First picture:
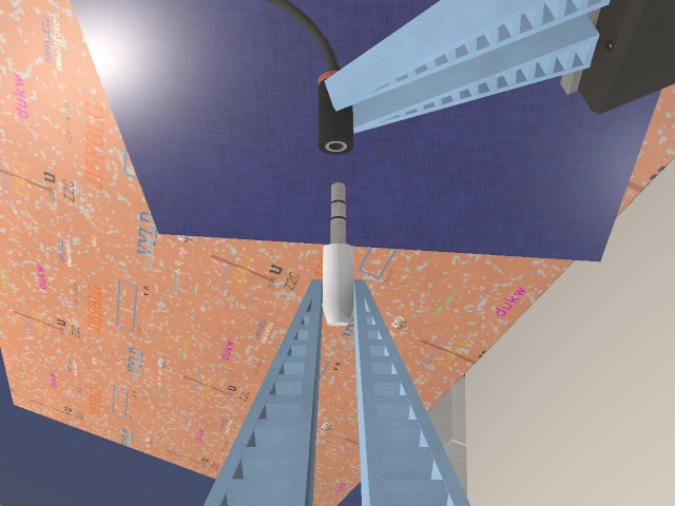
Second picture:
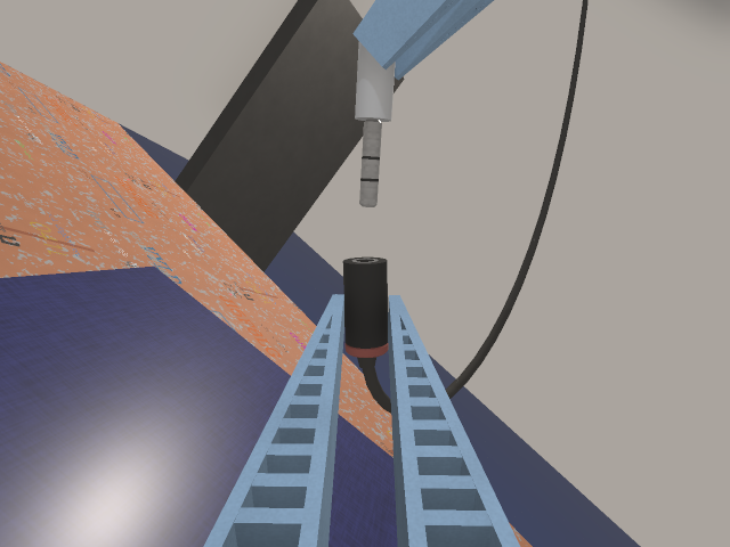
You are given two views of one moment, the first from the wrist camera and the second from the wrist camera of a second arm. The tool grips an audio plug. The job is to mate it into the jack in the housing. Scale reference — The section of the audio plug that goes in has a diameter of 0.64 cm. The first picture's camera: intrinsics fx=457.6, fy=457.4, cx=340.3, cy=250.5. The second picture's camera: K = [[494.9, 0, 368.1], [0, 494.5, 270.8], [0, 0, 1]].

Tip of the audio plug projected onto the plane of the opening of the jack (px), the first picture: (337, 144)
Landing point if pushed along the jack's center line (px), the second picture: (369, 261)
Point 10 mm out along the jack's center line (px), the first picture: (336, 166)
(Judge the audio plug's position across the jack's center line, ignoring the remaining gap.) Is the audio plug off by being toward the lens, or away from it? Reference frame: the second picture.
Toward the lens, 1 mm.
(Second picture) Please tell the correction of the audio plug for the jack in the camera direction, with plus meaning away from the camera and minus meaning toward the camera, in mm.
+1 mm
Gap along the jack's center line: 20 mm
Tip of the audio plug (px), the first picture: (338, 184)
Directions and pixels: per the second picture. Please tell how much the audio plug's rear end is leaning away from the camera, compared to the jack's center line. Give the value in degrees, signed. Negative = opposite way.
0
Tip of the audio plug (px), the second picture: (368, 206)
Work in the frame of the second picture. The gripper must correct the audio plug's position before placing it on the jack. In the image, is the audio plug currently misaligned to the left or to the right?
To the right
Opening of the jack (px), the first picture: (336, 146)
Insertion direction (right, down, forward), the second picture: [0.02, 0.98, 0.18]
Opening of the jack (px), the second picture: (365, 260)
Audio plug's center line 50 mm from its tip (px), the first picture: (338, 295)
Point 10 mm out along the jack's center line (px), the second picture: (364, 233)
